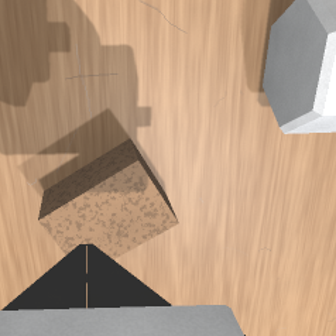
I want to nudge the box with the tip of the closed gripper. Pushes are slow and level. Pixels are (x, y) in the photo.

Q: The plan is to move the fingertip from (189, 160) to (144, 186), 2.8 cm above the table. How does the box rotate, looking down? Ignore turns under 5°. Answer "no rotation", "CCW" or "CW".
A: no rotation
